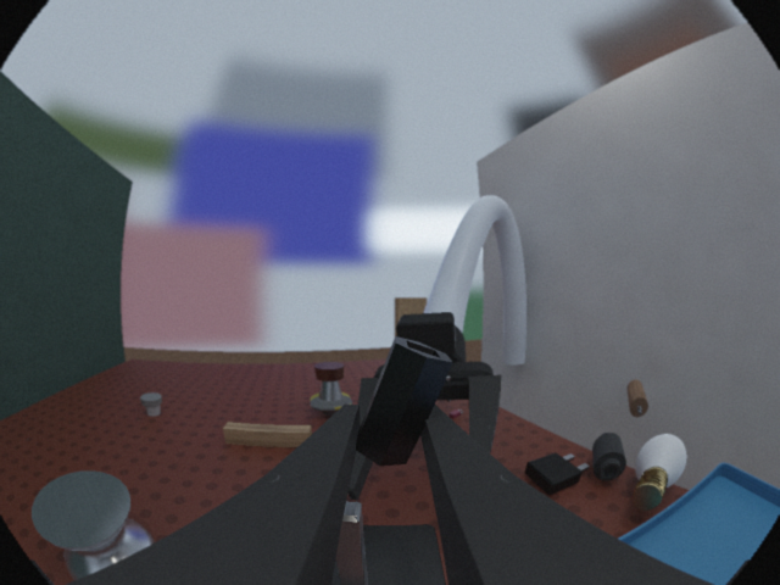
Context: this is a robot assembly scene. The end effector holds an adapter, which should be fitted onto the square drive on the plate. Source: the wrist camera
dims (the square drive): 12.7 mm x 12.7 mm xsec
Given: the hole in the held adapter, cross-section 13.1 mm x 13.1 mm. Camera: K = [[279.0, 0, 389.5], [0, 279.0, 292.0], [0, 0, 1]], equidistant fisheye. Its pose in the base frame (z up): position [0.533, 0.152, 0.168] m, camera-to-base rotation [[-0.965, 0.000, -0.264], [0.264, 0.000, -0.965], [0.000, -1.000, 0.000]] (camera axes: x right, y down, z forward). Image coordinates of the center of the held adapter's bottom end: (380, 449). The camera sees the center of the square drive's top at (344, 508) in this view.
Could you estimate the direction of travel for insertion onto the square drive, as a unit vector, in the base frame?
[0.00, 0.00, -1.00]

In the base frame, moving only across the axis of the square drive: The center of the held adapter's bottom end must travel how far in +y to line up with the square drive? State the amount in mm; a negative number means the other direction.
13

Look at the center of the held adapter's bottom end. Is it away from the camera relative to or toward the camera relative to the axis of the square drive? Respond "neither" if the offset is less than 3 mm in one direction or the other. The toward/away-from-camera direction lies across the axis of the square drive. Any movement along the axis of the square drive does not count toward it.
Away

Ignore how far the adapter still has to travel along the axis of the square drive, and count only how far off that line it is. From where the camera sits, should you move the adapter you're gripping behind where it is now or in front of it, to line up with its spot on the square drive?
In front

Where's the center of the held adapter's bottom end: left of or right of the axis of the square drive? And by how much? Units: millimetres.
Right, 16 mm

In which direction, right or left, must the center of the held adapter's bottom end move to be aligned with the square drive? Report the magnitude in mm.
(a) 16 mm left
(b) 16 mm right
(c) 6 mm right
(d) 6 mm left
a

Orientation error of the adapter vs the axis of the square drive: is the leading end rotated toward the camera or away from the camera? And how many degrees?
Away, 4°

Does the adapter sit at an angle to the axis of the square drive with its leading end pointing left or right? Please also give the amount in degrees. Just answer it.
Left, 20°

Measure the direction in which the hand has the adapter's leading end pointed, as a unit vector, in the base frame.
[0.33, -0.11, -0.94]
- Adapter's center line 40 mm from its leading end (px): (414, 368)
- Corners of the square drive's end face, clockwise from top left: (334, 499), (358, 501), (356, 517), (330, 515)
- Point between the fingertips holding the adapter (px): (389, 417)
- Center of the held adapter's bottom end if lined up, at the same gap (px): (341, 470)
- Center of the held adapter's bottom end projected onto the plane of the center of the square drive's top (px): (381, 485)
